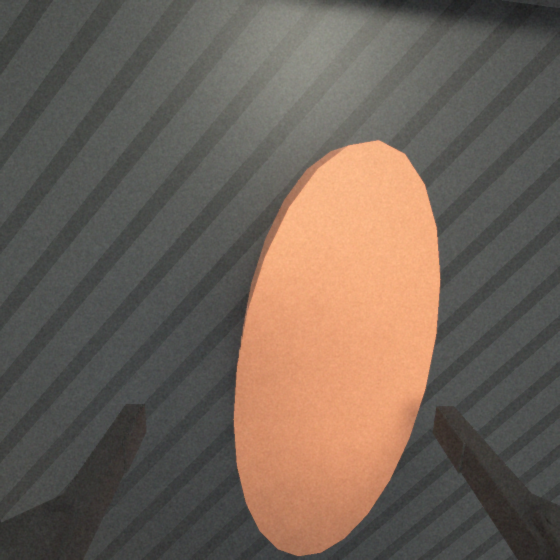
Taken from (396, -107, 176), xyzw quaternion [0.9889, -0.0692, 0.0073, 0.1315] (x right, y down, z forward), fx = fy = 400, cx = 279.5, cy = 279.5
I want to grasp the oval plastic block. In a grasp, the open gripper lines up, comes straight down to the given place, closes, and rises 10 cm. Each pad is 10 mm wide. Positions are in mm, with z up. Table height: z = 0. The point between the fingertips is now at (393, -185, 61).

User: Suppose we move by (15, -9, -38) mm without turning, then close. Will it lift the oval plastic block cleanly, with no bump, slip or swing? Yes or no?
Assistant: Yes

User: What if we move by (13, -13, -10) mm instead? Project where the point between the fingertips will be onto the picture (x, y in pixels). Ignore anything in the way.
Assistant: (331, 428)

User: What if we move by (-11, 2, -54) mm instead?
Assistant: (260, 348)
